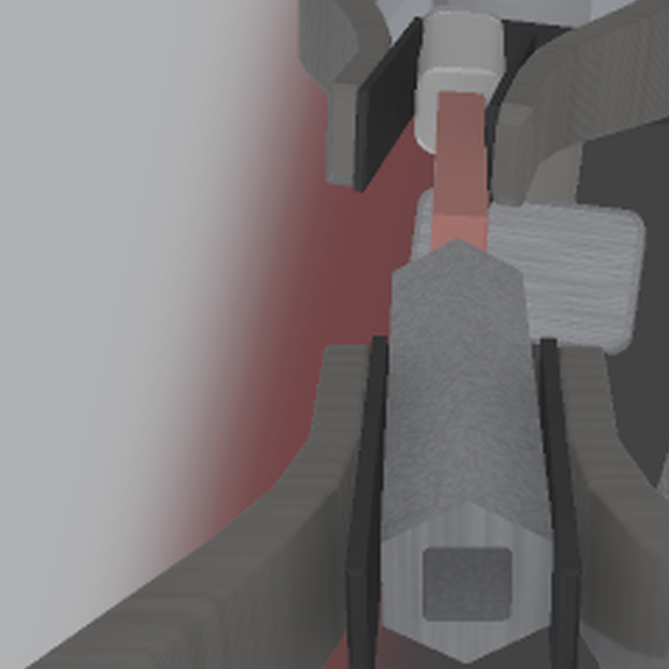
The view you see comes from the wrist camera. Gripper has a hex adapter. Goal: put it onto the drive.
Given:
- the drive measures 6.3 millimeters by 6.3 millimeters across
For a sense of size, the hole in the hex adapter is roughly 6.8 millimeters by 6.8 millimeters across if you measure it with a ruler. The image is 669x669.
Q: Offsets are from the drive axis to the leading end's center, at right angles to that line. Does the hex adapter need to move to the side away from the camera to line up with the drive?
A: Yes
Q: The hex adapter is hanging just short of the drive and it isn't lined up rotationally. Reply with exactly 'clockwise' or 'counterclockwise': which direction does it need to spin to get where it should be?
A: clockwise
